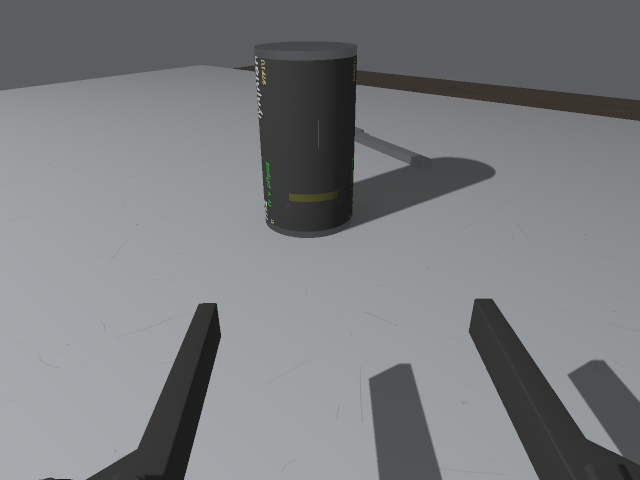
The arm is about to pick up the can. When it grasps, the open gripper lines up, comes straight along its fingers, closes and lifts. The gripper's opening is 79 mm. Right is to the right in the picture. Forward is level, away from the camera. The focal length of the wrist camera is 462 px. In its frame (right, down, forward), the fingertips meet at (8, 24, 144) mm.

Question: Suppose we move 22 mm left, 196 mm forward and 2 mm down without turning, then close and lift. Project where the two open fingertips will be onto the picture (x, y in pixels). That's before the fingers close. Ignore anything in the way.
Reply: (242, 146) and (356, 145)

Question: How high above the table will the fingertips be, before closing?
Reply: 59 mm

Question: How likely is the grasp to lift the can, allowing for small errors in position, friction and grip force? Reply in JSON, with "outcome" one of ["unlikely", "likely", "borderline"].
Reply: {"outcome": "likely"}

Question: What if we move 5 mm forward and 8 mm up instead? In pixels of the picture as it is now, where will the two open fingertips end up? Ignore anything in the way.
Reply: (219, 288) and (470, 284)

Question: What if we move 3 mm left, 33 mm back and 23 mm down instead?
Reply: (194, 461) and (483, 454)

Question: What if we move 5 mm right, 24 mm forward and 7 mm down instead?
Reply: (247, 294) and (462, 290)

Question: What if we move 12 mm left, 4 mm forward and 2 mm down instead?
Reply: (185, 316) and (429, 312)

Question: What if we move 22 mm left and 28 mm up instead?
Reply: (129, 242) and (407, 237)

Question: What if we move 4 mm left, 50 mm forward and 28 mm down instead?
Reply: (238, 301) and (419, 298)

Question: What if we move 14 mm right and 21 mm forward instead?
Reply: (270, 283) and (494, 280)
